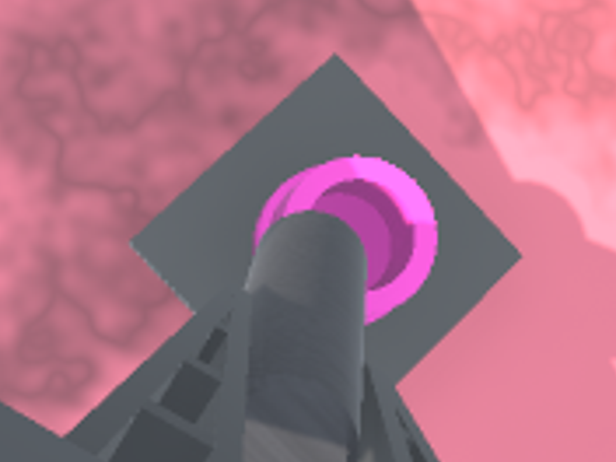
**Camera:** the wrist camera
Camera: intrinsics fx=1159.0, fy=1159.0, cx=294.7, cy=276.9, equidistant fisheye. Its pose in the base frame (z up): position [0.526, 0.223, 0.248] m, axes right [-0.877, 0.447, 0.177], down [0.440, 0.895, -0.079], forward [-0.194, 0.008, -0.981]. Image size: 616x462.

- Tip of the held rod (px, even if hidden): (311, 261)
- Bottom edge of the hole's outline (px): (360, 291)
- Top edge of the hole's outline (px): (360, 179)
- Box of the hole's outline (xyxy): [305, 179, 414, 291]
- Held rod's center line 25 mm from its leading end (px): (302, 315)
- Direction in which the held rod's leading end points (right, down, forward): [0.07, -0.36, 0.93]
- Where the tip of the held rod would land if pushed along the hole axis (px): (301, 266)

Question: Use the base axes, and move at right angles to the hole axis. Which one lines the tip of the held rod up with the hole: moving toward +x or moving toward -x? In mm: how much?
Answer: -x, 13.3 mm

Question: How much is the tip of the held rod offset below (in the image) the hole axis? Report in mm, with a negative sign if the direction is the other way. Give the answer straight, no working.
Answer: +6.2

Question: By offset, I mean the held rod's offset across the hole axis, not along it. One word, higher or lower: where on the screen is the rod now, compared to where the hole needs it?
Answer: lower

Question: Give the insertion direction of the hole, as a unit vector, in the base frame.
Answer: [0.00, 0.00, -1.00]

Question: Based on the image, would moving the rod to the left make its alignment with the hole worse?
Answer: Yes

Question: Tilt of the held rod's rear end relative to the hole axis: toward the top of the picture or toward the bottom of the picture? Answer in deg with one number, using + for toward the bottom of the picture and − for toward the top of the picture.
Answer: +26

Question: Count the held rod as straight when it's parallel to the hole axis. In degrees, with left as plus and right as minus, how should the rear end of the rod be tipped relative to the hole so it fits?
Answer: -13°

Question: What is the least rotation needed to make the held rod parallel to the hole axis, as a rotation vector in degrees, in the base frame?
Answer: [17, -24, 0]
